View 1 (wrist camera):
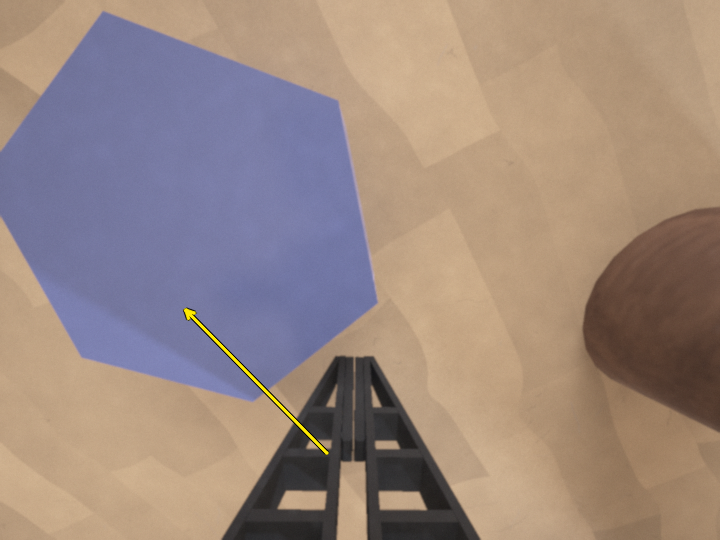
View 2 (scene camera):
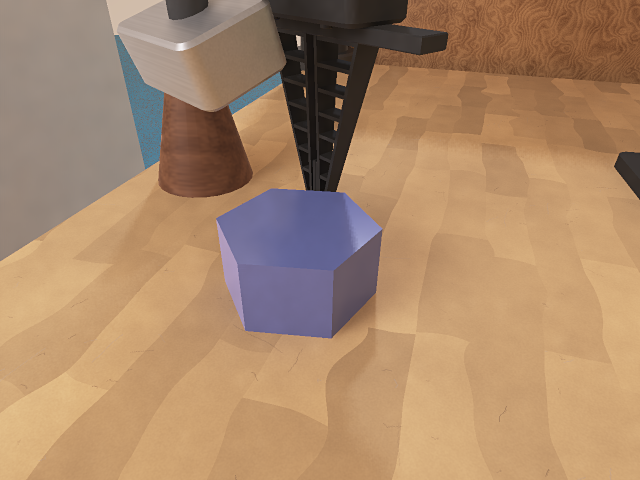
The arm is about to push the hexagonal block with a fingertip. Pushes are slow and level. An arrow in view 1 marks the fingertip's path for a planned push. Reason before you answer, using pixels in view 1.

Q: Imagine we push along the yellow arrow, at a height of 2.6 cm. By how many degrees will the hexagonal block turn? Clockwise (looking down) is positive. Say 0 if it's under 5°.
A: Center of mass: (230, 227)
Path: (326, 453) to (185, 310)
Looking along the push, its line passes 1.7 cm left of the center of mass.
Pushing on the left turns it clockwise.
Answer: 18
